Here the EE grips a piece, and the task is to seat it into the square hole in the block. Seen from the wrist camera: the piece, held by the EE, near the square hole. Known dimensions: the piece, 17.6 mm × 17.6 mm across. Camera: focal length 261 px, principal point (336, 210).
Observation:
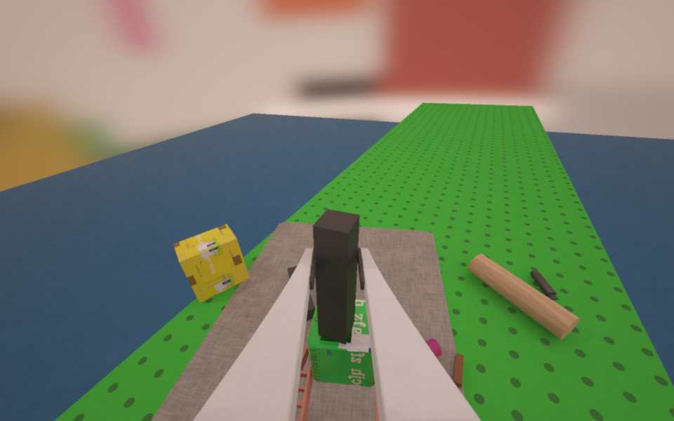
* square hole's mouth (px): (337, 328)
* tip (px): (337, 328)
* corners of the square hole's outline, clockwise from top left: (325, 314), (353, 316), (350, 343), (319, 340)
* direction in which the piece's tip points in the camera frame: [0.00, 0.88, 0.48]
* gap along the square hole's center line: 0.7 mm
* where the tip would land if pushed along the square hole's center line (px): (337, 328)
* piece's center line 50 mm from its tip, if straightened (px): (332, 265)
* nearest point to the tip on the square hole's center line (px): (337, 327)
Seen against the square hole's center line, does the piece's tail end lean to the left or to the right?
right
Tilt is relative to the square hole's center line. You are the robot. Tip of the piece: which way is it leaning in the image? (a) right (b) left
b
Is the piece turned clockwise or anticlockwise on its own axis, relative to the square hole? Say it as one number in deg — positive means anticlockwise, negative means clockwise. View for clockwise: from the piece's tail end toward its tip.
-13
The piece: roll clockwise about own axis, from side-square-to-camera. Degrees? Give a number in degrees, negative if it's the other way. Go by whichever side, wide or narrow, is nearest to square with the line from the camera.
21
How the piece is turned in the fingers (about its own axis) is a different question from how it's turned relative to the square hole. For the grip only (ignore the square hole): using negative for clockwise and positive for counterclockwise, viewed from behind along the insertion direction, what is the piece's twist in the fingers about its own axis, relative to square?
-21°
